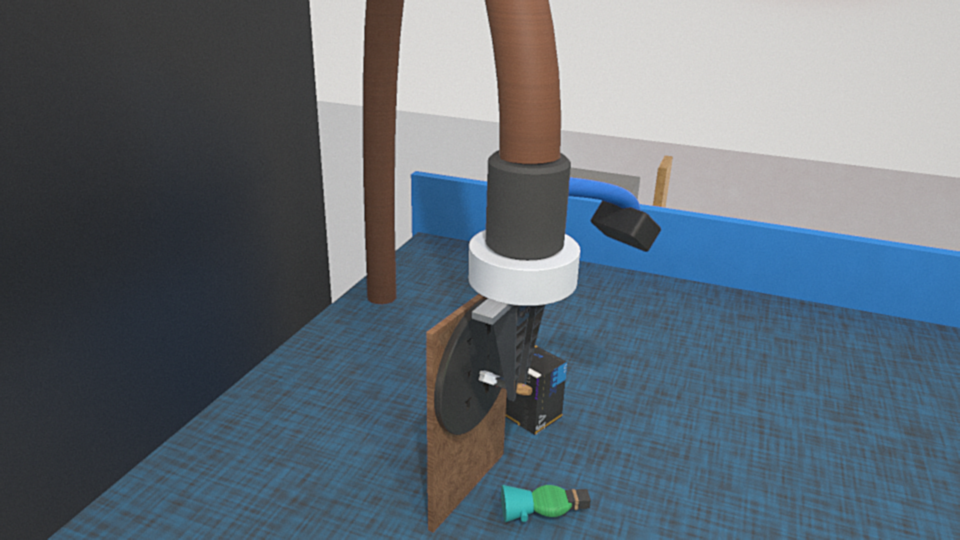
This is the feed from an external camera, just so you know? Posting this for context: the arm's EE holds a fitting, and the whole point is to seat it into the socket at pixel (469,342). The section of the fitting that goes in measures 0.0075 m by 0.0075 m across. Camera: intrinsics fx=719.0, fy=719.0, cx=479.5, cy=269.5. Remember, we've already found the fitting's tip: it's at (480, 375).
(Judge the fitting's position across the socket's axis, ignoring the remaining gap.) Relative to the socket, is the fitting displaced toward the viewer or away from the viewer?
Away from the viewer
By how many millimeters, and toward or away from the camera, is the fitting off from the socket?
15.5 mm away from the camera.
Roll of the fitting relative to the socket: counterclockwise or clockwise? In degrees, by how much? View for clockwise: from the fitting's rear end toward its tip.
Can't tell exactly from this view: somewhere between 35.0° clockwise and 15.0° counterclockwise. I'd look again from closer, or from another side.
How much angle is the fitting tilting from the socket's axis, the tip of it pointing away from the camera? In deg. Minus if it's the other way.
-1.7
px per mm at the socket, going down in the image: 1.2
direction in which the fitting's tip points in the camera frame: [-0.87, -0.23, 0.43]
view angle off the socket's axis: 63.5°
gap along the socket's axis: 11.8 mm
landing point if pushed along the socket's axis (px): (468, 370)
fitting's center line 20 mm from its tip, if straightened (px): (502, 383)
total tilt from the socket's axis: 2.2°
